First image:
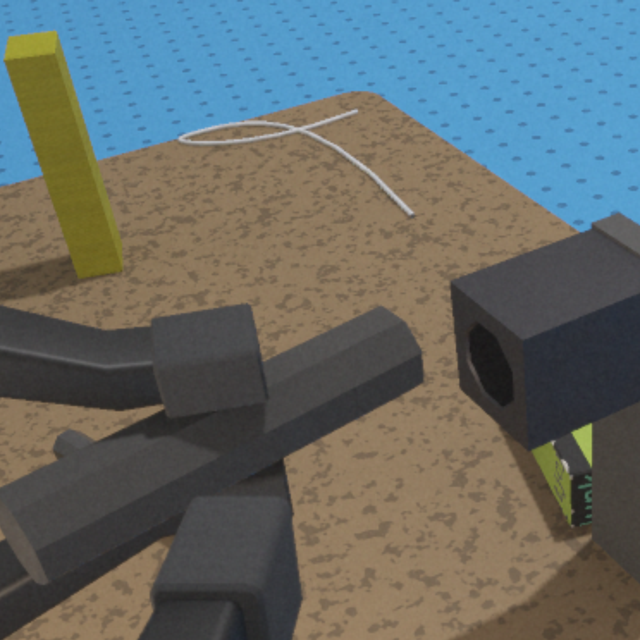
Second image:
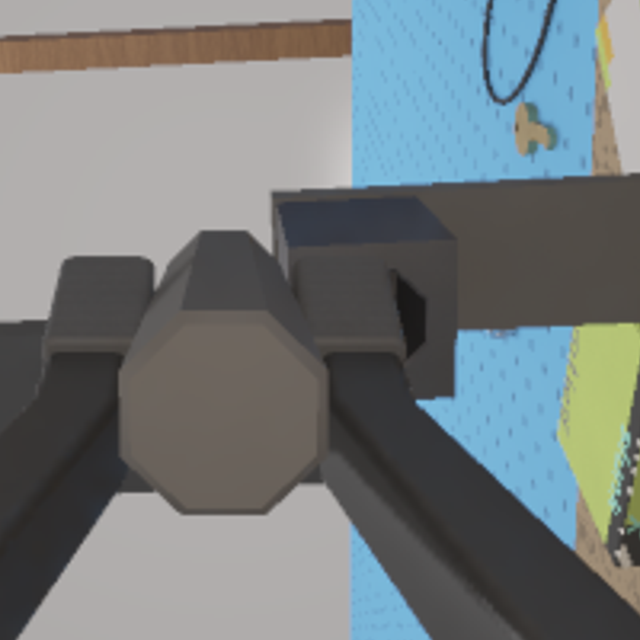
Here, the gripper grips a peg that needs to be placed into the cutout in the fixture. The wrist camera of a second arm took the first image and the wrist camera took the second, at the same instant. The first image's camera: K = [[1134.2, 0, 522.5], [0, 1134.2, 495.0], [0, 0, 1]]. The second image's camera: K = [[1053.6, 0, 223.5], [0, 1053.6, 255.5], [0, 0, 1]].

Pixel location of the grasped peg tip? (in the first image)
(399, 346)
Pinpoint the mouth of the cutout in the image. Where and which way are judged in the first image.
(488, 366)
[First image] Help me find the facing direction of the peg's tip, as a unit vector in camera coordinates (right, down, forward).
[0.75, -0.47, 0.48]
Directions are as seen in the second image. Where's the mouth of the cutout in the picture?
(373, 324)
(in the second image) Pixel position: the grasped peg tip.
(224, 284)
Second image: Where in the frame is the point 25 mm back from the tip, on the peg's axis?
(224, 312)
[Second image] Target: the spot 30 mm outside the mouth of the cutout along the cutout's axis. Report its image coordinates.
(402, 388)
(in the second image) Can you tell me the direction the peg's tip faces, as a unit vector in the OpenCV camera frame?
[0.00, -0.11, 0.99]
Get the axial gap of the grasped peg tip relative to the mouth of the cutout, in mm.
27.9
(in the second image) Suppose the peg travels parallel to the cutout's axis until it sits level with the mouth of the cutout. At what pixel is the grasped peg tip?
(223, 239)
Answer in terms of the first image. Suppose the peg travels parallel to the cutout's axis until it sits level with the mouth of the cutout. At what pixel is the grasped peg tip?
(526, 297)
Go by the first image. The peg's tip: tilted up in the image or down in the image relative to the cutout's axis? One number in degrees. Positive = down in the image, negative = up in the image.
-5
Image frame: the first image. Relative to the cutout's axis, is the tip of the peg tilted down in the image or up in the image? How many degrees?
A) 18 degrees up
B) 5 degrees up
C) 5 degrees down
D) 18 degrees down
B
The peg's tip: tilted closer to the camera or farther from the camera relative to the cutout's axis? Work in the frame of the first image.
Farther
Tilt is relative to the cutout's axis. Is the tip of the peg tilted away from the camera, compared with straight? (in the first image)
Yes
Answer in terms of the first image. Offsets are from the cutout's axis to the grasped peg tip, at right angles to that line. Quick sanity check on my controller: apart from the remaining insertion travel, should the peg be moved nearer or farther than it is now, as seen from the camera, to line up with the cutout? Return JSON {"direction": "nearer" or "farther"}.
{"direction": "farther"}
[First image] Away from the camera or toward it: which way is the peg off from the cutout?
toward
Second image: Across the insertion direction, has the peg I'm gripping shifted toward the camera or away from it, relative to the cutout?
It has shifted toward the camera.
